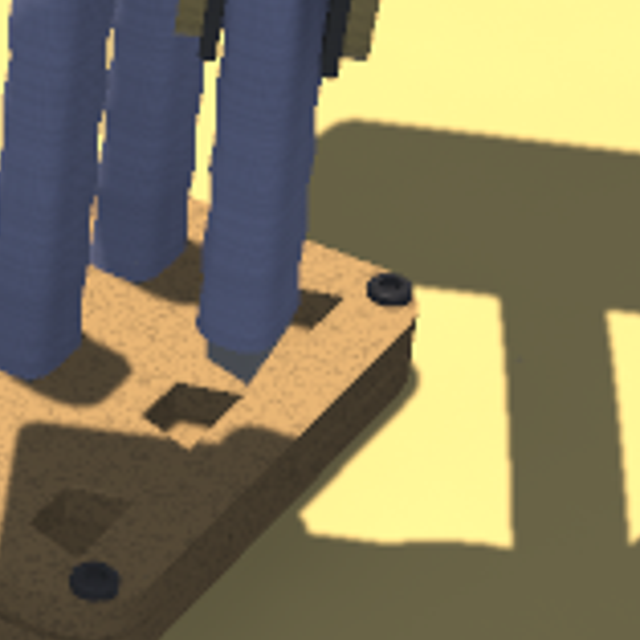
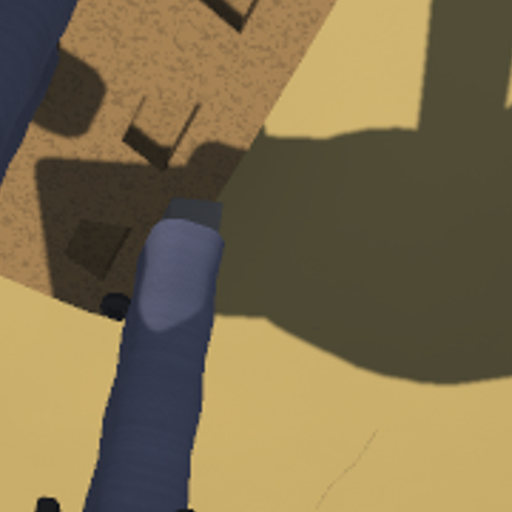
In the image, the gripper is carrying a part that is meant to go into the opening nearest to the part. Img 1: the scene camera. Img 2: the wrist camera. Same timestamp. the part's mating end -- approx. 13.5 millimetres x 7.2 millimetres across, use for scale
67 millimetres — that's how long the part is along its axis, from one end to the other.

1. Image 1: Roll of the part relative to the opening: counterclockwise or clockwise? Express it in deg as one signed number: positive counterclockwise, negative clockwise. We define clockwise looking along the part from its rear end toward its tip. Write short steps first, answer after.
Across its tip, its midline runs from (220,338) to (268,356)
Matched to the opening, that would run from (221,337) to (267,358)
So it's rolled about 4° counterclockwise
So: 4
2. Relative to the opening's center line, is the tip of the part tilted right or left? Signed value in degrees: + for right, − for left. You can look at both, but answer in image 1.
1
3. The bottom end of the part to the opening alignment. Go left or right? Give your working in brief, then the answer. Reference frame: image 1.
Tip at (244,347), opening at (187,409)
Gap along the axis ≈ 15.1 mm
Pushed straight in, it lands at (233,441)
Its miss has a component of 48.6 px right
Scale that way ≈ 7.6 px/mm
Offset = 48.6 / 7.6 = 6.4 mm
So: Left
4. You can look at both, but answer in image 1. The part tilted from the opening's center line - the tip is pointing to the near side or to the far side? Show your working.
If it were straight, the part would be seen about 56° from end-on
It's seen about 47° from end-on
Its rear end leans 56 - 47 = 9° to the near side, so its tip points to the far side
So: Far side
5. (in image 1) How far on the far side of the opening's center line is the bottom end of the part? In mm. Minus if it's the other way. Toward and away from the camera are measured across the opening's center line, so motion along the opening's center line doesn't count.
-6.1
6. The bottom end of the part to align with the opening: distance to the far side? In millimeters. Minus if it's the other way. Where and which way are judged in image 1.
6.1
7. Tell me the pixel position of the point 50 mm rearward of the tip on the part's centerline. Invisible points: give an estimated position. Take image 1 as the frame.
(272,55)
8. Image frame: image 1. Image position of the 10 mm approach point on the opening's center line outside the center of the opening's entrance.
(195,348)
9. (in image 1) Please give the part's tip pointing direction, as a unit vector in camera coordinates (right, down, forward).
[0.04, 0.78, 0.62]
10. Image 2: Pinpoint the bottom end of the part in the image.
(185,220)
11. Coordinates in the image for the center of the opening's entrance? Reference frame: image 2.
(157,129)
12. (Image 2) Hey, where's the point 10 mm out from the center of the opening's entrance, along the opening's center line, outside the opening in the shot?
(147,166)
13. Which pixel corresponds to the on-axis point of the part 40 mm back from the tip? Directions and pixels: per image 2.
(142,459)
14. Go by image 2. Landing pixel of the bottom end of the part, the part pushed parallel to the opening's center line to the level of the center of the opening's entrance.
(196,162)
